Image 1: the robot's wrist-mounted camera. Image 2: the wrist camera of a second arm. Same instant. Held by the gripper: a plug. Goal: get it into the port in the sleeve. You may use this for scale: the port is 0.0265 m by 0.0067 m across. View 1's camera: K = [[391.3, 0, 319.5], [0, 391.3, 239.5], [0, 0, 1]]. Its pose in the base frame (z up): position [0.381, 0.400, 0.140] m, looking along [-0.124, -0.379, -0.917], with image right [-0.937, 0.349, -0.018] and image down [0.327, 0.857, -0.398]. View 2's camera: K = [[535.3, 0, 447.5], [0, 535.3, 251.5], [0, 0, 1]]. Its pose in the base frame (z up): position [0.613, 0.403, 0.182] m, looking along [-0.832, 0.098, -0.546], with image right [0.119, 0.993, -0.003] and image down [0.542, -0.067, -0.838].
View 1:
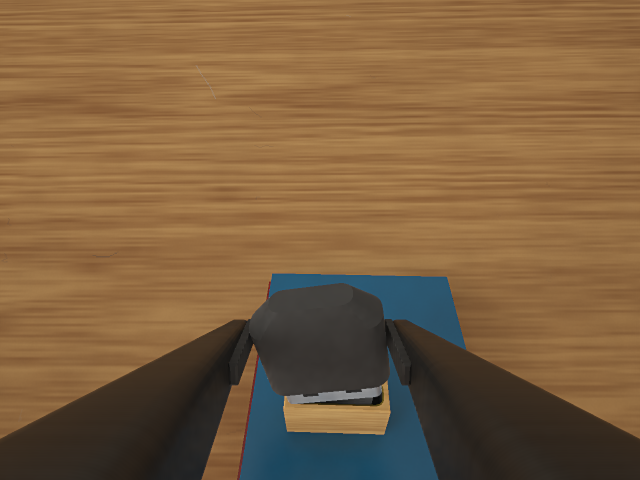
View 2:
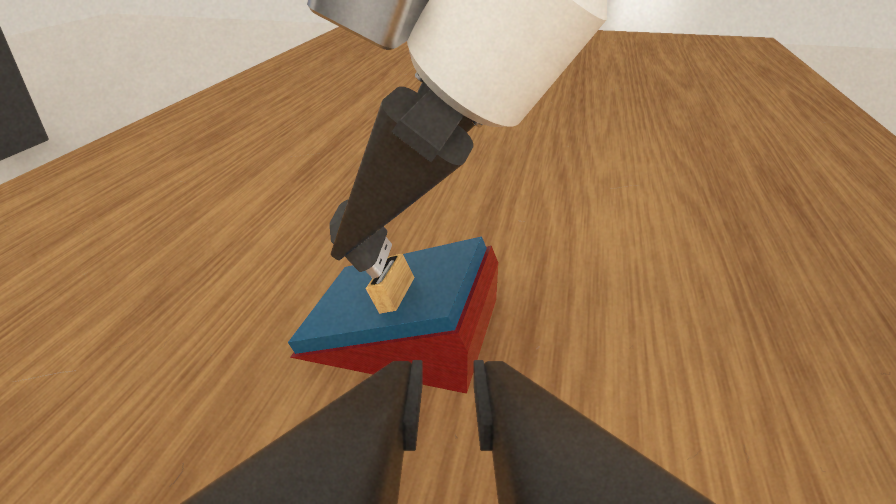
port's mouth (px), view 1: [336, 392]
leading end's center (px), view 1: [334, 390]
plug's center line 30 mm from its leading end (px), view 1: [314, 314]
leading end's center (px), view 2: [382, 260]
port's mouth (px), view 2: [384, 269]
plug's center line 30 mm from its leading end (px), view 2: [346, 220]
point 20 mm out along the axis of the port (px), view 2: [368, 238]
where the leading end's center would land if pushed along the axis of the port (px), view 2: [387, 270]
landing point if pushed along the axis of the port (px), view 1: [333, 399]

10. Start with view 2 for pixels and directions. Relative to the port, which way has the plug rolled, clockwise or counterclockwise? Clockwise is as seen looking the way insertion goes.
counterclockwise

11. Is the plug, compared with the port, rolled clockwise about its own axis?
no

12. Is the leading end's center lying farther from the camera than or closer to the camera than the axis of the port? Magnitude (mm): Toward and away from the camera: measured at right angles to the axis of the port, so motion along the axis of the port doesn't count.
closer, 2.0 mm

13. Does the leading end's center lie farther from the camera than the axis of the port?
no

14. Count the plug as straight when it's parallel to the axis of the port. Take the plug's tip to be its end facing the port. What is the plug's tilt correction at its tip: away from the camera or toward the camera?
The tip needs 3° toward the camera.

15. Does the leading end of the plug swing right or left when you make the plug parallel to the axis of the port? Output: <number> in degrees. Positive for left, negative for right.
13
